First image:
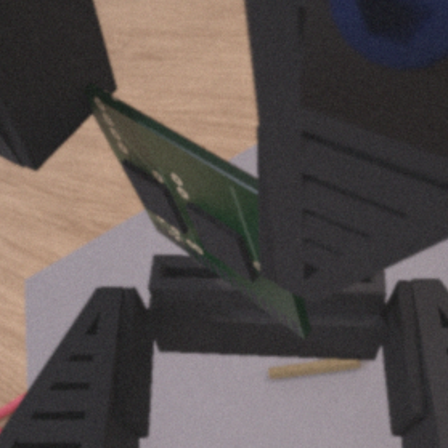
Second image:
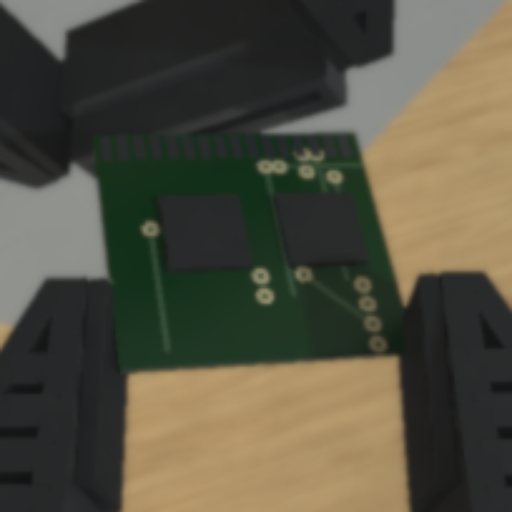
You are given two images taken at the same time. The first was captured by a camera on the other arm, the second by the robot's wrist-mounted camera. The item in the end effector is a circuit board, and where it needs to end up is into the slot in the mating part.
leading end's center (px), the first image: (227, 277)
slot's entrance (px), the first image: (265, 272)
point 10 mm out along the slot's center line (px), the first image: (265, 236)
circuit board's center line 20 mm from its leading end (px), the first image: (191, 193)
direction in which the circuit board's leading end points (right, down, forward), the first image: [0.24, 0.52, 0.82]
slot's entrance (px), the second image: (200, 136)
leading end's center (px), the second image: (226, 136)
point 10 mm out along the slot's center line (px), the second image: (199, 203)
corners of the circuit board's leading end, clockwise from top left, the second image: (92, 133), (355, 130), (351, 138), (91, 142)
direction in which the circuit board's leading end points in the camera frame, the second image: [-0.13, -0.88, 0.46]
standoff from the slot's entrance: 3.8 mm
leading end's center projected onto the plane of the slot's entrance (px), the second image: (226, 110)
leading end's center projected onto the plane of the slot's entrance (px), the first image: (228, 289)
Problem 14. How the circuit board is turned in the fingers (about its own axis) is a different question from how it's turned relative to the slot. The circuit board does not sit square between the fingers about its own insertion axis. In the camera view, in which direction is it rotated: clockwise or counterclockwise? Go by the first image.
Clockwise
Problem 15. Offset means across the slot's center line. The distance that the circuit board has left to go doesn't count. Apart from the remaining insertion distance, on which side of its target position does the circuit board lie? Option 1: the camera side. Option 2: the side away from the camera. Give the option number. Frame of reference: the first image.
1
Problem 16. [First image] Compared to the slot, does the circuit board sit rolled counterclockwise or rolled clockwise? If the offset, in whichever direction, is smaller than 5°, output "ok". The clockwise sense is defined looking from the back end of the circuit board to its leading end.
clockwise
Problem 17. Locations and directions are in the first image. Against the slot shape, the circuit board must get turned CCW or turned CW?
CCW
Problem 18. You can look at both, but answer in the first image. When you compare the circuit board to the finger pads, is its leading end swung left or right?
right
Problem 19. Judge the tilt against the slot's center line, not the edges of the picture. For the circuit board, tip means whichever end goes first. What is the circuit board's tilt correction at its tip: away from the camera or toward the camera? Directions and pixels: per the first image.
The tip needs 2° away from the camera.
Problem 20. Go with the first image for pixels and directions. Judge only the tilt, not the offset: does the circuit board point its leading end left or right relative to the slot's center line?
right
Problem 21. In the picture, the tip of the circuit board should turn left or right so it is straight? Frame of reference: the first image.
left
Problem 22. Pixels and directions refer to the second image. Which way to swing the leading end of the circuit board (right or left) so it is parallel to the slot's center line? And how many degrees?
9° right
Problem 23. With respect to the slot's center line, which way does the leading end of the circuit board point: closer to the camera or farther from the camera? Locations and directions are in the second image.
farther
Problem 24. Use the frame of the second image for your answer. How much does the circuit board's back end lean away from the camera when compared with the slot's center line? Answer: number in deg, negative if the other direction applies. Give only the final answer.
-5
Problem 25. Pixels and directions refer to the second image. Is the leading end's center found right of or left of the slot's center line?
right
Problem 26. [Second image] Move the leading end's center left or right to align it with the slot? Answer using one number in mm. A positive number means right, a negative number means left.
-3.3
